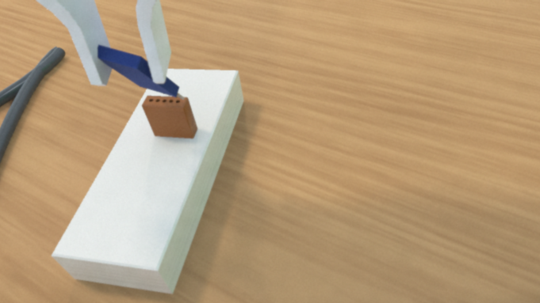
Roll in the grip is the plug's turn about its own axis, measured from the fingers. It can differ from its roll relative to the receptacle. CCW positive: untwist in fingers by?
+21°

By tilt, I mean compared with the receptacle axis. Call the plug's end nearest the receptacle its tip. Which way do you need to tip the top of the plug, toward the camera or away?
away

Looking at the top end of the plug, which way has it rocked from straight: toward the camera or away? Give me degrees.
Toward the camera, 30°

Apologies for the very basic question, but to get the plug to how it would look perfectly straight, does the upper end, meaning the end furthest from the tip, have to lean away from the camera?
Yes

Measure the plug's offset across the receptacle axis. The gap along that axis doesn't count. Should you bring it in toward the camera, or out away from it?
Out away from it

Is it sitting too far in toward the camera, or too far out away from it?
Too far in toward the camera

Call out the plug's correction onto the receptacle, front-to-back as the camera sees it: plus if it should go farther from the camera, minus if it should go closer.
+1.6 mm

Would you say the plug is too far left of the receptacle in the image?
No

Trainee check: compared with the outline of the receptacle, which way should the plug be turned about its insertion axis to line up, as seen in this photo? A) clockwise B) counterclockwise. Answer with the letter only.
B

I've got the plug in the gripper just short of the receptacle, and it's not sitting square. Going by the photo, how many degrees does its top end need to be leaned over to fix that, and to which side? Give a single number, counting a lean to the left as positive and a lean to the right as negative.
-18°
